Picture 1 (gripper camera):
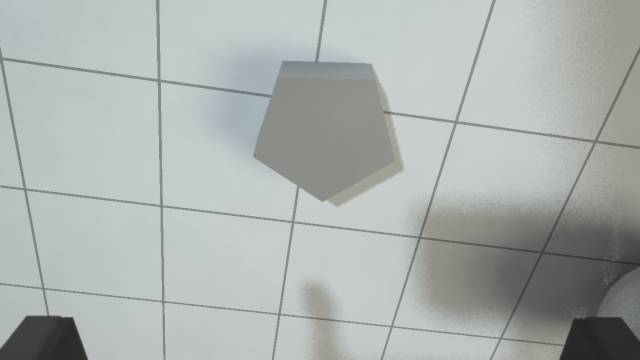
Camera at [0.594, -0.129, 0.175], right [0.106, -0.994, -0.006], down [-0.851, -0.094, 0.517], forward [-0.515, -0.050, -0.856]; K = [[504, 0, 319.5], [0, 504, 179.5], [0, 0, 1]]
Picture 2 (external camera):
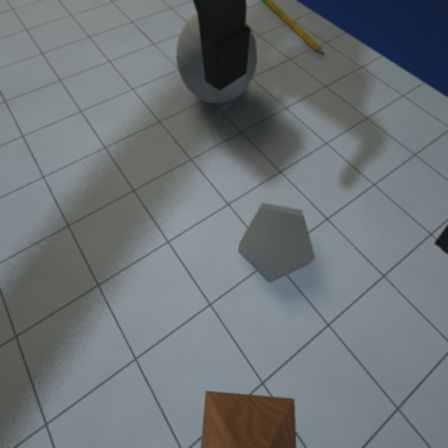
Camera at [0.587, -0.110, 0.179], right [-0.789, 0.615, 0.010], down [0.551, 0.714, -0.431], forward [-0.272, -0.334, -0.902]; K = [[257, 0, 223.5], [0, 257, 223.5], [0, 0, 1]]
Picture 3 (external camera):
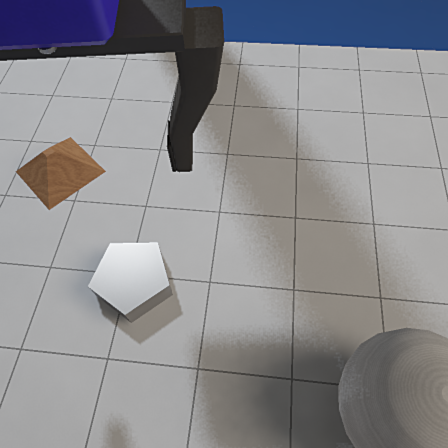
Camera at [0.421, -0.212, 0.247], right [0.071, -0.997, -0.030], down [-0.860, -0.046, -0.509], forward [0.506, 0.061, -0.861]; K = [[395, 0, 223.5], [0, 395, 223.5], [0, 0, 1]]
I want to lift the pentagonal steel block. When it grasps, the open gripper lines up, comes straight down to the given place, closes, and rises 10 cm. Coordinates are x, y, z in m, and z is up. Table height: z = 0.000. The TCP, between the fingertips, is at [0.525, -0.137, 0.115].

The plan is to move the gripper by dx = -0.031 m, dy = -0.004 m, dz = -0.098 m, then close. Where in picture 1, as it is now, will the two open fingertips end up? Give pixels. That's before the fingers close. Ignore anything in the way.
[213, 191] and [436, 191]

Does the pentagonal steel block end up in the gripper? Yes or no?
No
